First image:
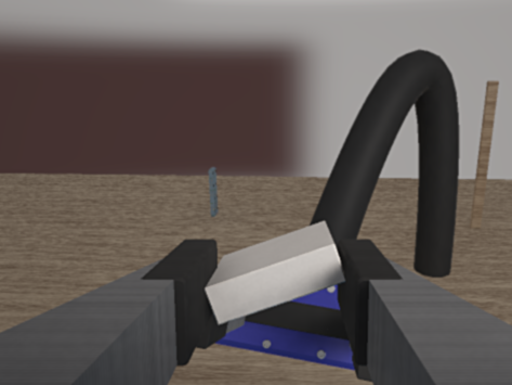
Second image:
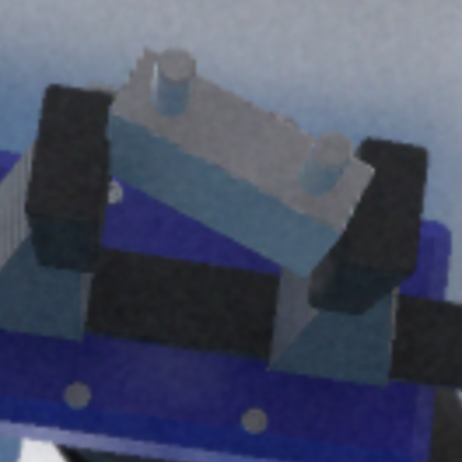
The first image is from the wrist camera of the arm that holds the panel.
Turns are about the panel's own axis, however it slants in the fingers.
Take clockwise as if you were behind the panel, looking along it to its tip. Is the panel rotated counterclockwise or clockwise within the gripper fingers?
Counterclockwise

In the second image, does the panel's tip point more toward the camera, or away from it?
Toward

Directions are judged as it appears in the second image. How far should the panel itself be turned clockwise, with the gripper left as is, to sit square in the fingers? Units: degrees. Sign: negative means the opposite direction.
-19

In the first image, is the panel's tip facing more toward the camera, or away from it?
Away
